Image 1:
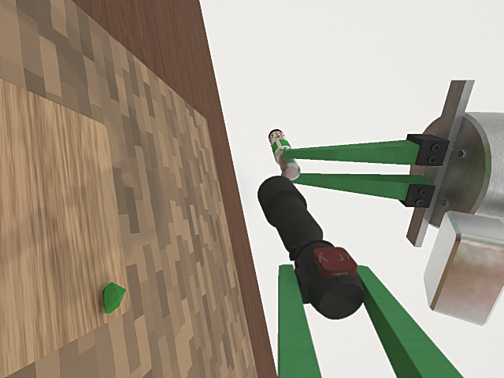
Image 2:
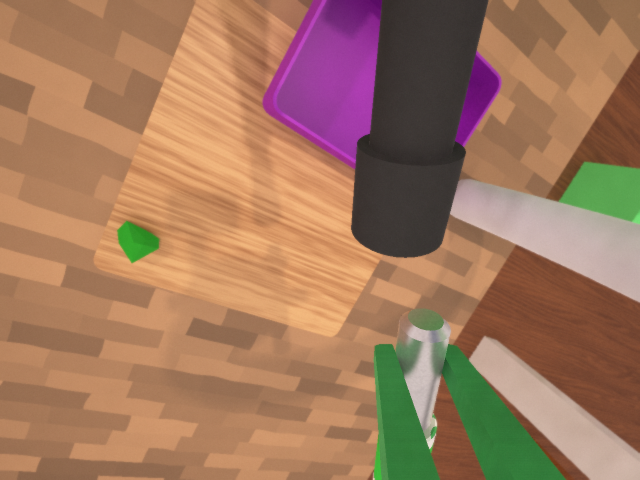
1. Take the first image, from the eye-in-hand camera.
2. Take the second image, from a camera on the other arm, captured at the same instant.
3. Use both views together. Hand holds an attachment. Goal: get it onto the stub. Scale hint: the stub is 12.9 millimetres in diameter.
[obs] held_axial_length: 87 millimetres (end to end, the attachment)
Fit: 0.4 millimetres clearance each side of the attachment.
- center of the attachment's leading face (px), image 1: [276, 193]
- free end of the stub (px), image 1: [291, 172]
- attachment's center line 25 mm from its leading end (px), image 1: [287, 211]
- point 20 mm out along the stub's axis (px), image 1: [296, 183]
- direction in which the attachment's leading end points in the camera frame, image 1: [-0.16, -0.38, 0.91]
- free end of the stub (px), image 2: [425, 318]
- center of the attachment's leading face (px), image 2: [396, 231]
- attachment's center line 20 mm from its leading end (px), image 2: [407, 157]
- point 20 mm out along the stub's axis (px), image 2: [437, 249]
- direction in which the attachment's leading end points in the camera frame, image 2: [-0.01, 0.82, 0.57]
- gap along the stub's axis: 0.0194 m
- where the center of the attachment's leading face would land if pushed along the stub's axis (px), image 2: [389, 292]
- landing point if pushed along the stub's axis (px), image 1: [273, 182]
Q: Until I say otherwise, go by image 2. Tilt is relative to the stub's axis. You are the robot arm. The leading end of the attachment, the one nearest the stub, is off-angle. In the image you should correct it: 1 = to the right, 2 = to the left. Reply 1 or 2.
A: 1
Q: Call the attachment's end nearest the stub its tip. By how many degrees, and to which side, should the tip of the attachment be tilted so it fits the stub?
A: 3° to the right
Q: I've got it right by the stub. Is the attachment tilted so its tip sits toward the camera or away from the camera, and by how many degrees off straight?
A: Tip away from the camera, 8°
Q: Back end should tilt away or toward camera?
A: away
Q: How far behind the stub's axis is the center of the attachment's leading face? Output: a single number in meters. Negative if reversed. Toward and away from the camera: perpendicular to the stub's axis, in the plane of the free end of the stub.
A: +0.0093
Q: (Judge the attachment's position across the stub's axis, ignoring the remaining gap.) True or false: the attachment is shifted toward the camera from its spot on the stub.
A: False
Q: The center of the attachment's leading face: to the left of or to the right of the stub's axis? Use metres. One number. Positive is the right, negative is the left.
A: -0.0104
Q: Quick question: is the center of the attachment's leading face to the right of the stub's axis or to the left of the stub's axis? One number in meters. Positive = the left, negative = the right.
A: +0.0104
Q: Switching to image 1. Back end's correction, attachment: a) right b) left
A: b
